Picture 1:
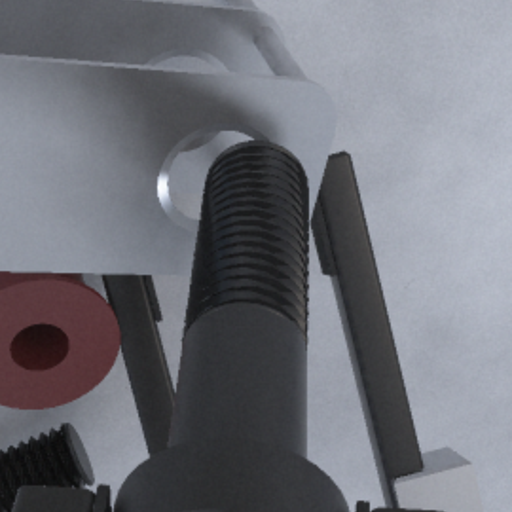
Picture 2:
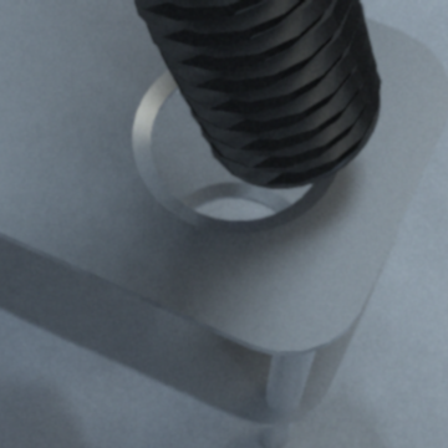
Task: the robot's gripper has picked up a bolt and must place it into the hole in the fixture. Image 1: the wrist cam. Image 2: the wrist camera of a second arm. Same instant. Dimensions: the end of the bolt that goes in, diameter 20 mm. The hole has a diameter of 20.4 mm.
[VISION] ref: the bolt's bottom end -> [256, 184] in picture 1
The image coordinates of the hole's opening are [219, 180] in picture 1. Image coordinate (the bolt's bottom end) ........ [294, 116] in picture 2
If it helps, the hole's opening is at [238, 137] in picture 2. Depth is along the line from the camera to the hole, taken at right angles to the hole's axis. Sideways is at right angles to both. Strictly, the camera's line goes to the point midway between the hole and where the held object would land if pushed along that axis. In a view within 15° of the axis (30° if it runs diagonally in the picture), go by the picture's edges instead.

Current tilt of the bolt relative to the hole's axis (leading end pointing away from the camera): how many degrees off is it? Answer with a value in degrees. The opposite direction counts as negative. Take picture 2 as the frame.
-4

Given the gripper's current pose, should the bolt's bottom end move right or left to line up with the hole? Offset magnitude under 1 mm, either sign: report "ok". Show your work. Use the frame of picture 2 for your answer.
Leading end at [294, 116], hole at [238, 137]
Gap along the axis ≈ 5.1 mm
Pushed straight in, it lands at [291, 140]
Its miss has a component of 53.0 px right
Scale that way ≈ 8.68 px/mm
Offset = 53.0 / 8.68 = 6.1 mm
Answer: left

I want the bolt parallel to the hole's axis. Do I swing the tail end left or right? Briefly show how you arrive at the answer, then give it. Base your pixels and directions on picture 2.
Leading end at [294, 116]
10 mm back along its center line: [271, 57]
If it were straight, that would be at [301, 61]
The difference has a component of 30.1 px left
At about 9.97 px/mm, that's 30.1 / 9.97 = 3.0 mm
Its tail end leans asin(3.0 / 10) = 17° that way, so its leading end points right
Answer: right
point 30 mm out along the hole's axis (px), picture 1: [262, 266]
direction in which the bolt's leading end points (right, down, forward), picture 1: [0.08, -0.62, 0.78]
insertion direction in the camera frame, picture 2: [-0.01, 0.30, 0.95]
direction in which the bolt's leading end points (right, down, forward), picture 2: [0.29, 0.37, 0.88]
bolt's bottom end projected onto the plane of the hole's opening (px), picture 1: [249, 171]

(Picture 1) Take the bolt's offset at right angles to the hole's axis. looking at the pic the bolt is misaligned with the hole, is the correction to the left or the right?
to the left

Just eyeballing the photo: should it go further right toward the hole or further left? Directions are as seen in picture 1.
It should go further left.

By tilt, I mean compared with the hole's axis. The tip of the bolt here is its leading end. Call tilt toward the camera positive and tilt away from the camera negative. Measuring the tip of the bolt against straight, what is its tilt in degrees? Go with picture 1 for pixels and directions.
-8°

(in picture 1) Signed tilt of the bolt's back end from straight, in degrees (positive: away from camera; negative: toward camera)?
-8°
